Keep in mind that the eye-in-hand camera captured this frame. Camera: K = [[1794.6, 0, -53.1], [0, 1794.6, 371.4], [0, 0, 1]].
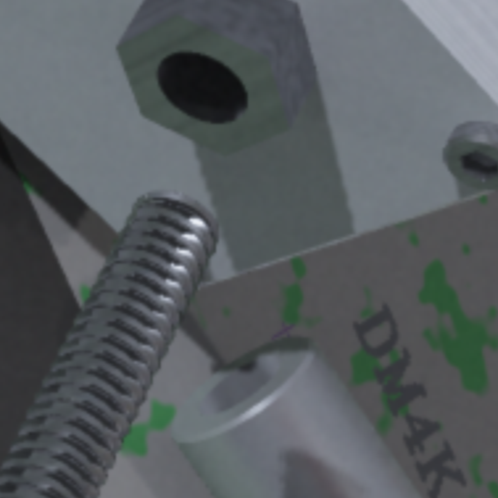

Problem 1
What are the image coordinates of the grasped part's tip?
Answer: [177, 220]

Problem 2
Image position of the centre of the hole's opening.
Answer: [202, 88]

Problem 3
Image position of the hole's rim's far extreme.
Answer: [187, 115]

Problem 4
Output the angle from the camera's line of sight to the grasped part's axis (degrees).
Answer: 51.6

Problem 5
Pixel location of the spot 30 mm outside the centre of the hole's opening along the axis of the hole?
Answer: [54, 349]

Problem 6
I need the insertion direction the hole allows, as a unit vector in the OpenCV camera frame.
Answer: [0.45, -0.76, 0.46]

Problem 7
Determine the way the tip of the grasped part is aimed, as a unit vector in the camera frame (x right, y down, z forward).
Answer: [0.42, -0.75, 0.51]

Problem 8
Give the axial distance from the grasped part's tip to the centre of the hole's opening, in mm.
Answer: 12.2

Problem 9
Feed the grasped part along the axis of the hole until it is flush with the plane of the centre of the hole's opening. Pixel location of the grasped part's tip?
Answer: [232, 119]

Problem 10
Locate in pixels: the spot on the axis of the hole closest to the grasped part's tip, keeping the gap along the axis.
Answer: [145, 188]

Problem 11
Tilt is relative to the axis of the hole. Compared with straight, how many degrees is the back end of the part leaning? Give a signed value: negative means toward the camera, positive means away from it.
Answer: -3.5°

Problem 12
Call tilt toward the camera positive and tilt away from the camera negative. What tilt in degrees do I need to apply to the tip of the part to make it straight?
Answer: +3.5°

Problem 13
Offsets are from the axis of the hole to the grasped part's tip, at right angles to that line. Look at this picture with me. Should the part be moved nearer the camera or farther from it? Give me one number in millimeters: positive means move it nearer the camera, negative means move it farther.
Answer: +1.8 mm

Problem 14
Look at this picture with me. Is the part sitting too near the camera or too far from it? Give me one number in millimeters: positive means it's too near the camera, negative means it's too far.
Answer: -1.8 mm
